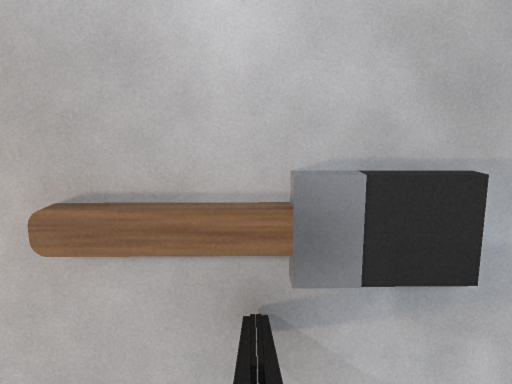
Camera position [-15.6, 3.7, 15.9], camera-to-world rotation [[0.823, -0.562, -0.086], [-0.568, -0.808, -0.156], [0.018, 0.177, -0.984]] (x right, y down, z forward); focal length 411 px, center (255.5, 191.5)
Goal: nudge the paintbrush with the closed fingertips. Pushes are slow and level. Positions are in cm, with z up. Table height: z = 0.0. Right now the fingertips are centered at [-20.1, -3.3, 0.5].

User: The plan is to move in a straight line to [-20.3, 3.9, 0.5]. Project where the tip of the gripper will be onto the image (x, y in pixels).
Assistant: [143, 186]

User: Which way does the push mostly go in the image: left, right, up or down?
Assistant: up

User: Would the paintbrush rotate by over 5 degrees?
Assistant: Yes.

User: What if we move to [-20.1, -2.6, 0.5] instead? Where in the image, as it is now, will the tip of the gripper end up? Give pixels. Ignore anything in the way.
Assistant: [245, 312]

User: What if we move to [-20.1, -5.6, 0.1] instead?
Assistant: [286, 363]
